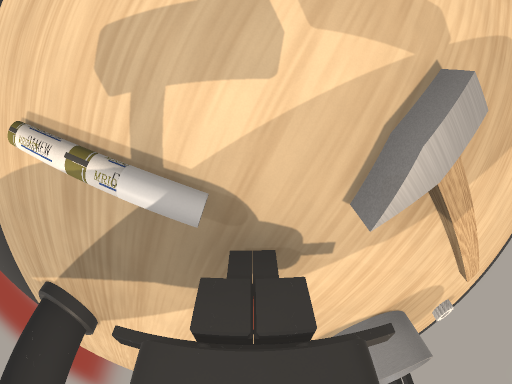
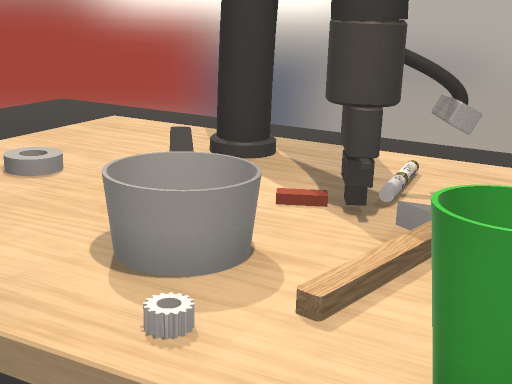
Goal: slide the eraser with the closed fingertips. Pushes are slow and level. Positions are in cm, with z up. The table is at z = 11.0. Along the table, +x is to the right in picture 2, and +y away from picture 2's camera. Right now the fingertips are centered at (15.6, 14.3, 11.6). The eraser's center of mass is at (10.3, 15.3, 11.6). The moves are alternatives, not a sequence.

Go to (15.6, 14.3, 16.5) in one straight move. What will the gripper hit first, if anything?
Nothing

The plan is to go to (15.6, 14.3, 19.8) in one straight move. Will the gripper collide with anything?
No

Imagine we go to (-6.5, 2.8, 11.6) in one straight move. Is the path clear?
No

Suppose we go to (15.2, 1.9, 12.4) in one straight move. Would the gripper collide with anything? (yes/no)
no

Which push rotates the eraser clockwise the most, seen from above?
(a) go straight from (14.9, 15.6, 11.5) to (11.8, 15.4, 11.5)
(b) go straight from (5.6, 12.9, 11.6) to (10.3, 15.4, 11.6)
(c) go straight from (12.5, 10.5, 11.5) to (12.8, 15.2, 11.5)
(b)

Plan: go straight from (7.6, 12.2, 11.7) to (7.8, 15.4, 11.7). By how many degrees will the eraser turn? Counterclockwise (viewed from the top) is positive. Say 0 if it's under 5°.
-39

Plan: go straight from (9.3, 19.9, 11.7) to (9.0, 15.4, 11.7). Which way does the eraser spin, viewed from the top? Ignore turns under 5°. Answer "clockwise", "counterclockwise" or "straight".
counterclockwise

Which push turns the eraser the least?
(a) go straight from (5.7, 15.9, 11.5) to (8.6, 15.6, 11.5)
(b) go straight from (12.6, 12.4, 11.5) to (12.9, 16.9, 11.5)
(a)
